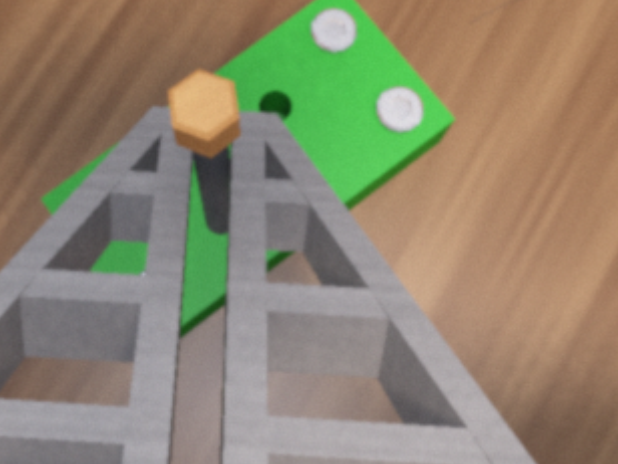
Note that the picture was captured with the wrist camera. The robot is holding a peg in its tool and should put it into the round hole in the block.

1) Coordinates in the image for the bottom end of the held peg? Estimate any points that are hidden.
(220, 220)

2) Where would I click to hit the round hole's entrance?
(275, 106)

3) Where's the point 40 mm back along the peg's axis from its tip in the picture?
(204, 108)

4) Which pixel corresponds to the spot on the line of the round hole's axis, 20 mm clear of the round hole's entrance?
(278, 63)

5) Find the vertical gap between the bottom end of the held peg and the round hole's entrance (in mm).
8.0 mm

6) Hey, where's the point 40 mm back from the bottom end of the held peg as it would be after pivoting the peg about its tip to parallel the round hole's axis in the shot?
(207, 149)

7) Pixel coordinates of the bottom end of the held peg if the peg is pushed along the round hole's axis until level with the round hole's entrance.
(222, 230)

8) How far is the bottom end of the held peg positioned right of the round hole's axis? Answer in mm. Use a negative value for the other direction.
-7.6

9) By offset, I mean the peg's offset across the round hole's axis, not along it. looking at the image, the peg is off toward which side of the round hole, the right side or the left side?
the left side

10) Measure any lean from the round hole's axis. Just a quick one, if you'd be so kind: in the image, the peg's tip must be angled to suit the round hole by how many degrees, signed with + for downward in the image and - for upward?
-6°

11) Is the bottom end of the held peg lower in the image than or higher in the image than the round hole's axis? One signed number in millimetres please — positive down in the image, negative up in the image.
17.3

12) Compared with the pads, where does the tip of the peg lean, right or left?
Right
